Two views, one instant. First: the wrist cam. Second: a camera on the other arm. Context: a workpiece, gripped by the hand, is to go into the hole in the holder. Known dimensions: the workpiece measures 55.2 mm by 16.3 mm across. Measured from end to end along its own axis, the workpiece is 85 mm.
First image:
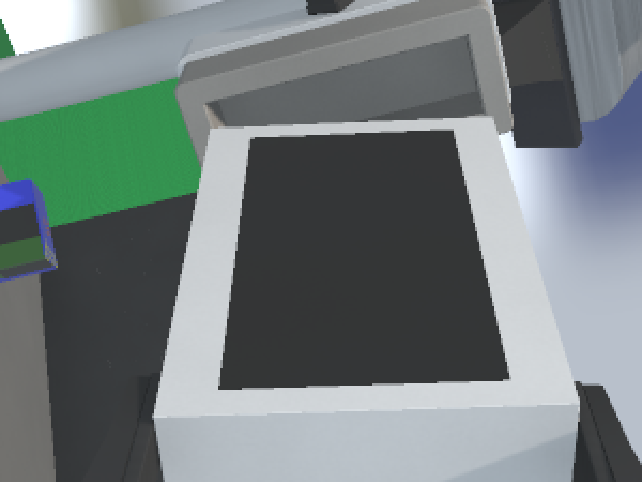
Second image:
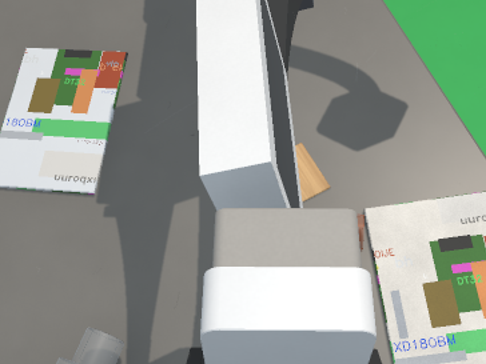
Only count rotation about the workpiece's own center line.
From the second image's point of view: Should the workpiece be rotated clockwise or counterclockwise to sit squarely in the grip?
counterclockwise
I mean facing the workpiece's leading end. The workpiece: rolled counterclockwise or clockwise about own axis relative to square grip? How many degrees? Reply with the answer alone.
clockwise, 3°
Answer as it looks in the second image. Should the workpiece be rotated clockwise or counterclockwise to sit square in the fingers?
counterclockwise
